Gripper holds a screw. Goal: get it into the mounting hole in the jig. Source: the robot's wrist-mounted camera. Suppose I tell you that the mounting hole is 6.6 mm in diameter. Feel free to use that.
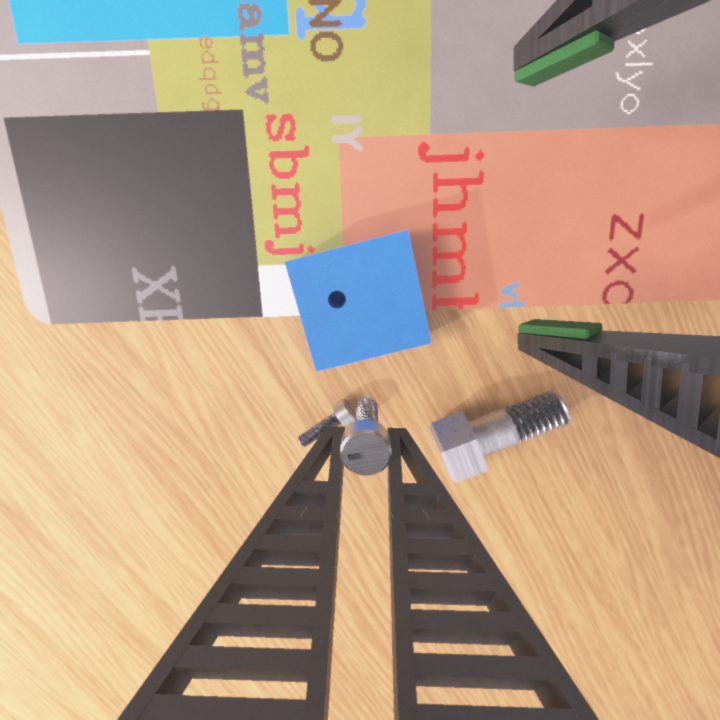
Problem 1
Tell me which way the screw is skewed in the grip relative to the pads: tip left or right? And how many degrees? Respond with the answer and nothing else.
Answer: 0 degrees
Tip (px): (367, 407)
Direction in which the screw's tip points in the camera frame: [0.03, -0.28, 0.96]
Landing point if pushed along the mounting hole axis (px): (363, 368)
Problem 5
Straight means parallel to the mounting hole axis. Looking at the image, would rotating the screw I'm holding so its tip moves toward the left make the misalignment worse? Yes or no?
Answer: No
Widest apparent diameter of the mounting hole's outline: 18 px
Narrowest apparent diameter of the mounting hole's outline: 18 px
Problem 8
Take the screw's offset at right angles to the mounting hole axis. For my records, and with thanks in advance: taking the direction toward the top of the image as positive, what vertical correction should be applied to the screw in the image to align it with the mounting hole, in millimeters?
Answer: +26 mm
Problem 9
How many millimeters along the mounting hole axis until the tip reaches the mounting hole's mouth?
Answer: Can't tell exactly from nearly end-on: roughly 36 to 52 mm. A look from the side would settle it.
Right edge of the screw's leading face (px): (377, 407)
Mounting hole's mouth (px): (336, 299)
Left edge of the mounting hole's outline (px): (327, 299)
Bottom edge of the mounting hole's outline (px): (337, 308)
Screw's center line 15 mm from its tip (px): (366, 431)
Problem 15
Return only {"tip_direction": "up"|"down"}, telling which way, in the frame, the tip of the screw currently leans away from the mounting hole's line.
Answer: {"tip_direction": "up"}
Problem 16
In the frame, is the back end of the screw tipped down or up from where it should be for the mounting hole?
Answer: down
